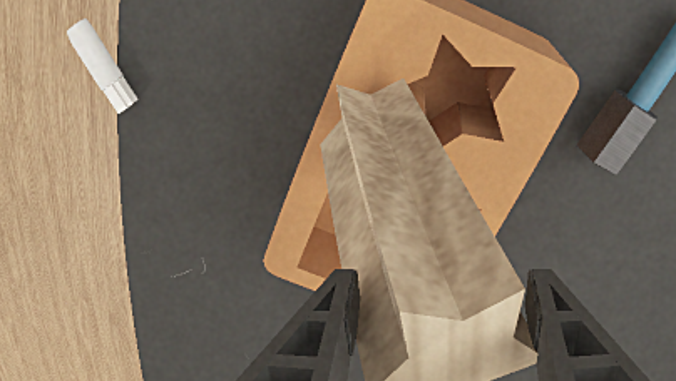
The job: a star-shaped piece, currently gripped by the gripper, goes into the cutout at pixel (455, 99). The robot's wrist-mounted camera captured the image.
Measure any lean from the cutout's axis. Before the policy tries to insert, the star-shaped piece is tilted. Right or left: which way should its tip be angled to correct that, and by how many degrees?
Right, 13 degrees
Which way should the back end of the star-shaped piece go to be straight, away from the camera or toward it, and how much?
Toward the camera, 3 degrees.
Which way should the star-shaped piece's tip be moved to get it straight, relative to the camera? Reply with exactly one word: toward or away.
away
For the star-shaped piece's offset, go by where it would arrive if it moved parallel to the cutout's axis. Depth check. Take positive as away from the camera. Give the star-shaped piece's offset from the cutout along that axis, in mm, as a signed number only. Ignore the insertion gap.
+8.4
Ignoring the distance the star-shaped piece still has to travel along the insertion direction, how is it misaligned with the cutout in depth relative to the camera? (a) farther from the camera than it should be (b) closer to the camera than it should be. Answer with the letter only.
a
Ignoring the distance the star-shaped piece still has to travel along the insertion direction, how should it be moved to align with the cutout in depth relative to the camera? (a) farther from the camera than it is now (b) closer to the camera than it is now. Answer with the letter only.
b
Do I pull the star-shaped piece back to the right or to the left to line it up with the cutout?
right
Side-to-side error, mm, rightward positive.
-32.8 mm
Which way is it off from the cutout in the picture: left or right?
Left
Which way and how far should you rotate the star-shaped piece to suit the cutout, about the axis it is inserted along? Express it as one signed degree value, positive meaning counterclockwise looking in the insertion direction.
-25°
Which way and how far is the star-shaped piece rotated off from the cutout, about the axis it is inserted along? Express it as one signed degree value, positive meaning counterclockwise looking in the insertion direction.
+25°
